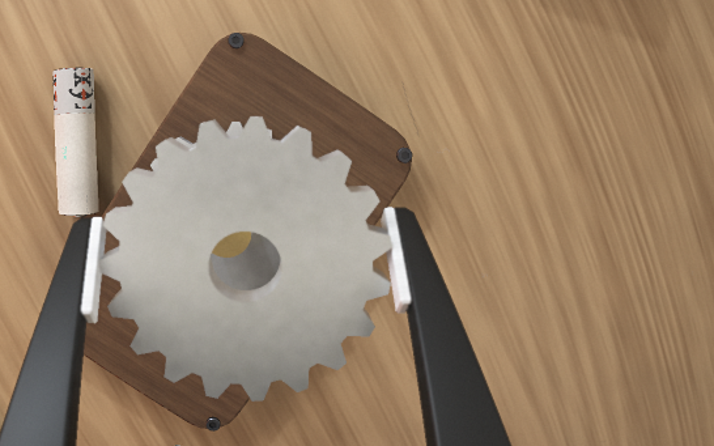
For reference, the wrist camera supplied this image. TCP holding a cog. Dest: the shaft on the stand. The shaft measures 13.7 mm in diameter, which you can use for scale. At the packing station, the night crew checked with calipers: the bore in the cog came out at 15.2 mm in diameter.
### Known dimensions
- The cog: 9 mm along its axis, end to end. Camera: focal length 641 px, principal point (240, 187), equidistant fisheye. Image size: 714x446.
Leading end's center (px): (245, 257)
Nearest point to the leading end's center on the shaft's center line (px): (217, 258)
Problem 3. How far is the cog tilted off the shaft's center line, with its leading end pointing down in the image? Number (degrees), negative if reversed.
-2
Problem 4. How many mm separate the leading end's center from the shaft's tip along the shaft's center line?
Can't tell exactly when looking along the axis: roughly 32 to 51 mm. A look from the side would help.
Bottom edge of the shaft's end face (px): (226, 257)
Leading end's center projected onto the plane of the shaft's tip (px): (249, 231)
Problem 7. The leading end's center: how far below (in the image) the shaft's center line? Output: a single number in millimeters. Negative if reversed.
-0.4
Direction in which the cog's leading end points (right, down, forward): [0.03, -0.13, 0.99]
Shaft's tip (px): (226, 233)
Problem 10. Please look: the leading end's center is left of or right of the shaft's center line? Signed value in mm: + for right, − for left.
+6.2
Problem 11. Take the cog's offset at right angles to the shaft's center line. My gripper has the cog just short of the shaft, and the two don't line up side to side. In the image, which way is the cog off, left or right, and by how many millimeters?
Right, 6.2 mm
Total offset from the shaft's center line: 6.2 mm
